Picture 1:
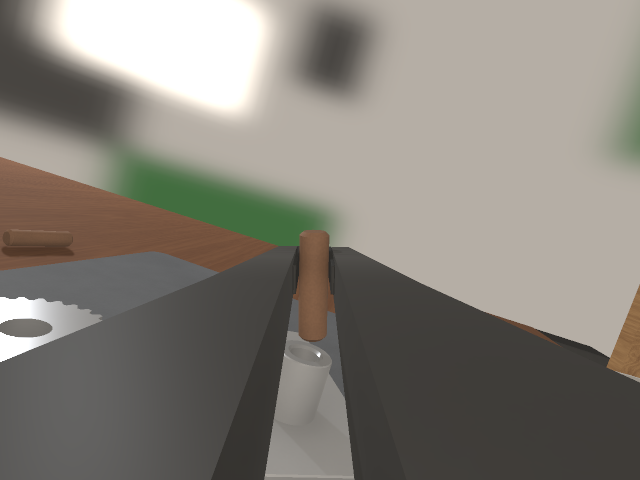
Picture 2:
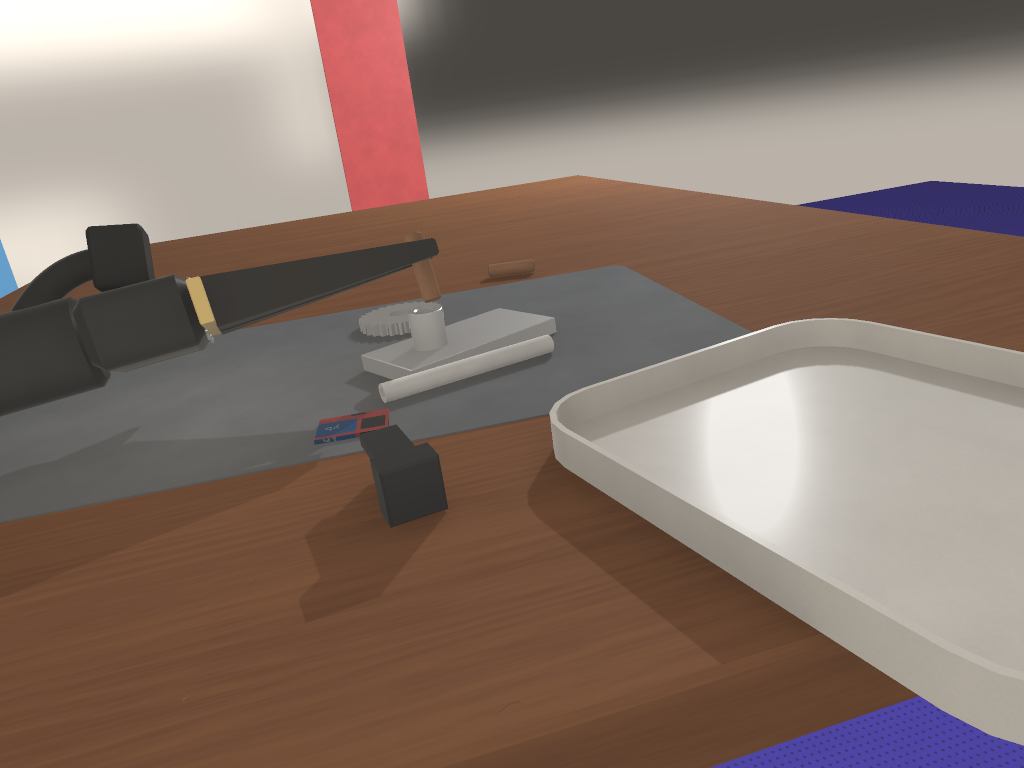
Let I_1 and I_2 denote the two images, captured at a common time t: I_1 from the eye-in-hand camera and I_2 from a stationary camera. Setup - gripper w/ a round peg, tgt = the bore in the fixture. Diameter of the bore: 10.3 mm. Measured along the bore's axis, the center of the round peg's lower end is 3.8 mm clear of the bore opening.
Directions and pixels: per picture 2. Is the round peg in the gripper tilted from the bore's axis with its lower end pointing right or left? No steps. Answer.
Right
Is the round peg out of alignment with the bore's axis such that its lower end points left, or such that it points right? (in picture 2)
Right
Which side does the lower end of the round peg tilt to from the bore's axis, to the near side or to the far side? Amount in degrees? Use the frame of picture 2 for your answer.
14° to the near side
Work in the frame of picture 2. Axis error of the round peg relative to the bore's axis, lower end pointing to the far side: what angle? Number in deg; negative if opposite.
-14
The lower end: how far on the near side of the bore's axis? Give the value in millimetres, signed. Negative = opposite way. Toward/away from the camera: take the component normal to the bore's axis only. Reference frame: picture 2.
0
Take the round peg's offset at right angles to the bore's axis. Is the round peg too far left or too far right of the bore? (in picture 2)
right
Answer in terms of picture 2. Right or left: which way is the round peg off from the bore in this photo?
It's off to the right.
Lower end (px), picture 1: [312, 337]
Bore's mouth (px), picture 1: [305, 352]
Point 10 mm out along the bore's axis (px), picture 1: [314, 324]
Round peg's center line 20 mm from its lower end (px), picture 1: [313, 281]
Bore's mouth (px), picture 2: [424, 309]
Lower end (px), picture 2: [433, 300]
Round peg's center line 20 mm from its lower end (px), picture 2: [422, 264]
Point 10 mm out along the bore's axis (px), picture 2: [421, 291]
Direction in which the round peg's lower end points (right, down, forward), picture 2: [0.29, 0.95, 0.11]
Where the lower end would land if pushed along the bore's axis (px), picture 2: [434, 307]
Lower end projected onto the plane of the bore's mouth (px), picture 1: [309, 347]
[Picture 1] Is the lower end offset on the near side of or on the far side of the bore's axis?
Far side
